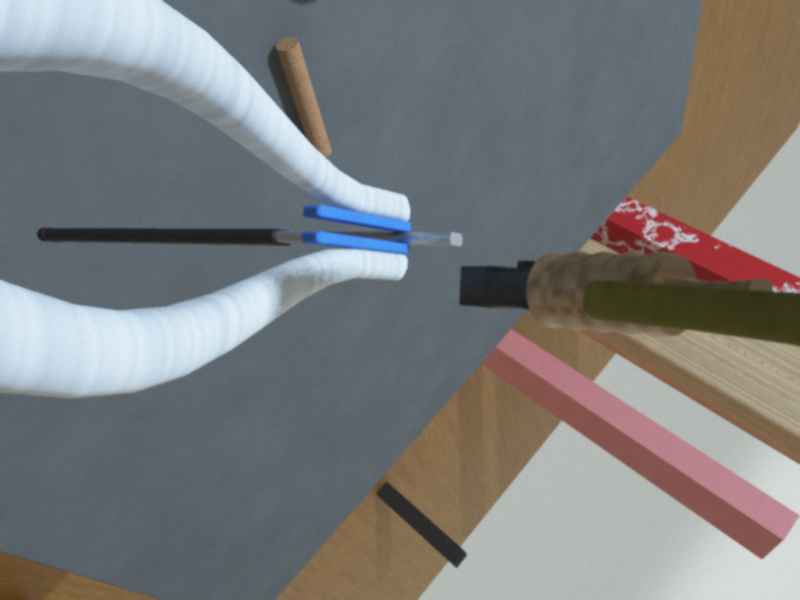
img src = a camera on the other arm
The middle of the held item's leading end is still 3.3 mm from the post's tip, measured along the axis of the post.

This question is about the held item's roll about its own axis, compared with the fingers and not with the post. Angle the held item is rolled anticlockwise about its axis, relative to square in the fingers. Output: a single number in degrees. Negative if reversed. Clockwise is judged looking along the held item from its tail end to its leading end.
0
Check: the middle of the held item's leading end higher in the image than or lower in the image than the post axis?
lower
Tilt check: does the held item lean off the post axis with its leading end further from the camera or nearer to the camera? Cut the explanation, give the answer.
further
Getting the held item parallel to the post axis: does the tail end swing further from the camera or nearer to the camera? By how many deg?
further, 19°
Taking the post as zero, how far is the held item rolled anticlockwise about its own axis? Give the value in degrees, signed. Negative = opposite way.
1
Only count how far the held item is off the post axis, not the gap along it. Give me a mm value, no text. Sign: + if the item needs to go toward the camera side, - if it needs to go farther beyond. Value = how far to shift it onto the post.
6
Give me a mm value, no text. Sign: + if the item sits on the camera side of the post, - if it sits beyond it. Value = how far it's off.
-6
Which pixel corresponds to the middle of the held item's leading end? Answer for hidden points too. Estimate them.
(478,286)
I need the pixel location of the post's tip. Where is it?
(456,239)
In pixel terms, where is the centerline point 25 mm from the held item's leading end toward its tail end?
(572,290)
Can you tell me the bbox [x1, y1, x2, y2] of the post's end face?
[450, 232, 462, 246]
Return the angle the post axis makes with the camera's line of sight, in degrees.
67°
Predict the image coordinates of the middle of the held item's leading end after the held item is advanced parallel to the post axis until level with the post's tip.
(464,285)
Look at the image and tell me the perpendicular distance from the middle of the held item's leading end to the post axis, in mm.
12 mm
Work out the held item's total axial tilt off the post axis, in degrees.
19°
